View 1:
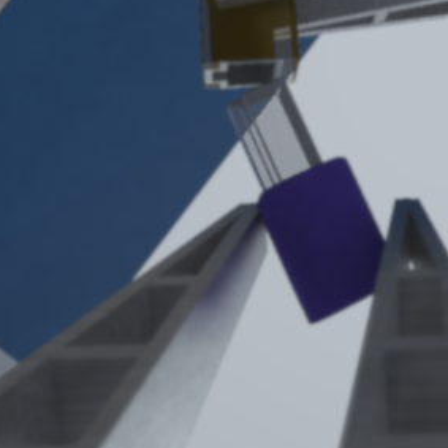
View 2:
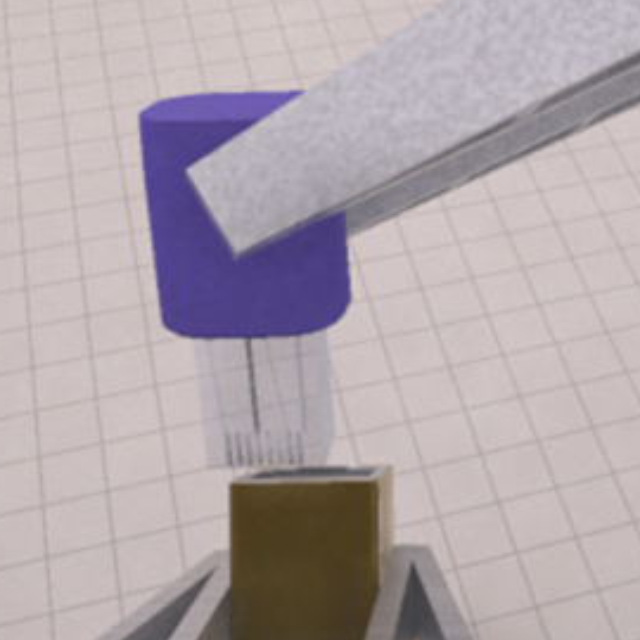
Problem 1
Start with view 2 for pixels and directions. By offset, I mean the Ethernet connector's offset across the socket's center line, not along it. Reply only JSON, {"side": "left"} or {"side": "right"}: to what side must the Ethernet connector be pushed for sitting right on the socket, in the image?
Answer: {"side": "right"}
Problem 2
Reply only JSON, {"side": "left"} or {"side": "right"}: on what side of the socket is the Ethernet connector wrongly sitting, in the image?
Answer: {"side": "left"}
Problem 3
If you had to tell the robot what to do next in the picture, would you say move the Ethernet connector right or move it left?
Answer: I'd say move it right.
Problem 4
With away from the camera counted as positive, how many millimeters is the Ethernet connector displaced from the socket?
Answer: -0.7 mm
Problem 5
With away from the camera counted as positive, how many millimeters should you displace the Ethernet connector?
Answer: 0.7 mm
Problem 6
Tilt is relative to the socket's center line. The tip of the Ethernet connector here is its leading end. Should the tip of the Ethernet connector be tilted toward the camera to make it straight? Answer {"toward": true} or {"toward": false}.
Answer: {"toward": true}
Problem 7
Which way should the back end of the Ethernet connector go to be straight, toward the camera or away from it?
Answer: Away from the camera, by 19°.
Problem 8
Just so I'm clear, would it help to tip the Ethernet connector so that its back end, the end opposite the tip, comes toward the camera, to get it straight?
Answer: No
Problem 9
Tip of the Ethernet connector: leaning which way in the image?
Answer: Right
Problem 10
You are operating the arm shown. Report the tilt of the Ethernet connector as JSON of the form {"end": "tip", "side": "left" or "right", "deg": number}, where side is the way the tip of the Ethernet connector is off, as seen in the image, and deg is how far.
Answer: {"end": "tip", "side": "right", "deg": 4}
